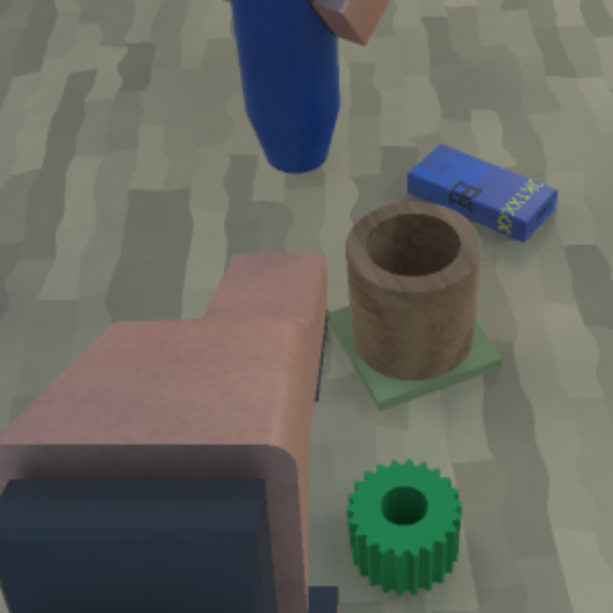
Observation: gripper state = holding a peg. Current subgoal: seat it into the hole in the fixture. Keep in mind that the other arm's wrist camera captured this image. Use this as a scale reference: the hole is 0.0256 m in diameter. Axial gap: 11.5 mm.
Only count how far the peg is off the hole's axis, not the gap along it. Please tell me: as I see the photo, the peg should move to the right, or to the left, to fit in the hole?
To the right
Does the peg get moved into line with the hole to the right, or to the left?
right
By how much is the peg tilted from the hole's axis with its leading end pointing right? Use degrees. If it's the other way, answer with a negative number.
-2
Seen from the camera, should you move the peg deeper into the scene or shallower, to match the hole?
Shallower
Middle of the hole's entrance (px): [413, 244]
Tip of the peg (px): [296, 153]
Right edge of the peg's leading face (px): [327, 152]
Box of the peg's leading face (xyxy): [266, 134, 327, 173]
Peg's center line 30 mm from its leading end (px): [287, 49]
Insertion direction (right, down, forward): [0.03, 0.57, 0.82]
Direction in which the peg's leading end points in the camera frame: [-0.01, 0.55, 0.84]
